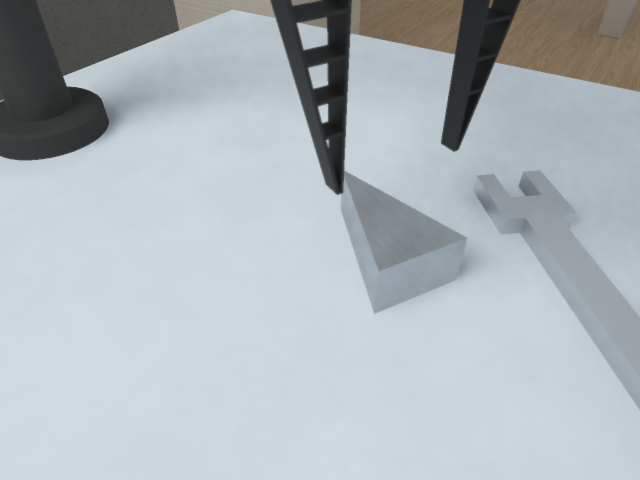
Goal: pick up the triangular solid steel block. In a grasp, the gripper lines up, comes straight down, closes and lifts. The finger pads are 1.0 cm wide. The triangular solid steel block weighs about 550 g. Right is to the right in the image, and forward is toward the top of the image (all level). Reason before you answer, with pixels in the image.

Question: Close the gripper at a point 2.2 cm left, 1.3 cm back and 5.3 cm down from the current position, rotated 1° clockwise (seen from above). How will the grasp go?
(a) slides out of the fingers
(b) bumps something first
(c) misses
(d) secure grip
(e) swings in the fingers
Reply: Open fingertips: (291, 289) and (396, 244)
Their height above the table: 1.3 cm
Way in: a finger hits the triangular solid steel block at (410, 222).
Answer: b
